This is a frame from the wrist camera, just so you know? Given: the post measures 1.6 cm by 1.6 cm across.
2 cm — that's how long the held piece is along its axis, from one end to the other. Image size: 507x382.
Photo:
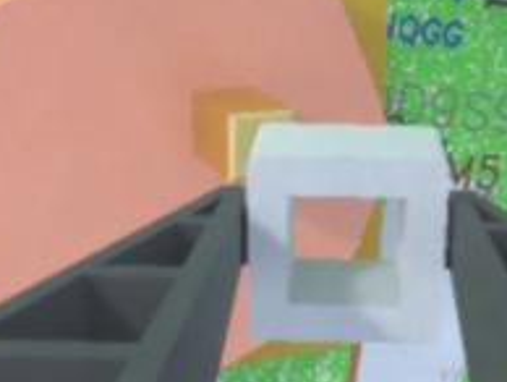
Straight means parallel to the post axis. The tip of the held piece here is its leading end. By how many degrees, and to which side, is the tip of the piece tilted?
25° to the right
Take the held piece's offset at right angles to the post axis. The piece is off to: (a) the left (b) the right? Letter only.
a
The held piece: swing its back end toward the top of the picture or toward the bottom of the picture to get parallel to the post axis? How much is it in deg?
0°
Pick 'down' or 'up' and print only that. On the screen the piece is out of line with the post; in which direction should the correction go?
down
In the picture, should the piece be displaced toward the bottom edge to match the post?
Yes
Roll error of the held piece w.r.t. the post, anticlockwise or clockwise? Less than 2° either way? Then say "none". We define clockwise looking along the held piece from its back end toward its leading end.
none
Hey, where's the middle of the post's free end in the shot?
(263, 146)
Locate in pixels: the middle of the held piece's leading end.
(347, 209)
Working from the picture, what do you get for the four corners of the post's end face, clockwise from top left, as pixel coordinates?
(235, 119), (291, 115), (291, 172), (235, 178)
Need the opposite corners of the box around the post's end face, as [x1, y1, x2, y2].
[235, 115, 291, 178]
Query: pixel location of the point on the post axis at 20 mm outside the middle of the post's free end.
(297, 168)
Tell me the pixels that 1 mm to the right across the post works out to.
4.1
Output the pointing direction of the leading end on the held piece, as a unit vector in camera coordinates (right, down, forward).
[0.01, -0.29, 0.96]
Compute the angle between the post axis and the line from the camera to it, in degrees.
25°
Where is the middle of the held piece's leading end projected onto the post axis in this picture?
(402, 237)
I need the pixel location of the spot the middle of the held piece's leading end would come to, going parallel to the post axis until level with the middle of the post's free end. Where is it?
(218, 123)
